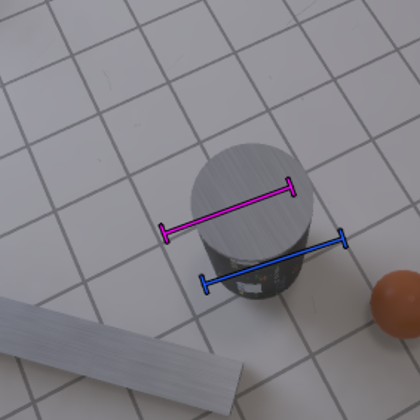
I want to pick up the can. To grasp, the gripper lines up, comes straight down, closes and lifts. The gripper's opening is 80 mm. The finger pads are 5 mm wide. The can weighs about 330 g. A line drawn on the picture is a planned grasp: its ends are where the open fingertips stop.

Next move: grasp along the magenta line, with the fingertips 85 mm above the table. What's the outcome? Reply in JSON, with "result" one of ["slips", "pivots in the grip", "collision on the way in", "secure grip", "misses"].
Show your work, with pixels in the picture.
Open fingertips: (164, 233) and (290, 187)
Way in: a finger hits the can at (293, 159).
Answer: {"result": "collision on the way in"}
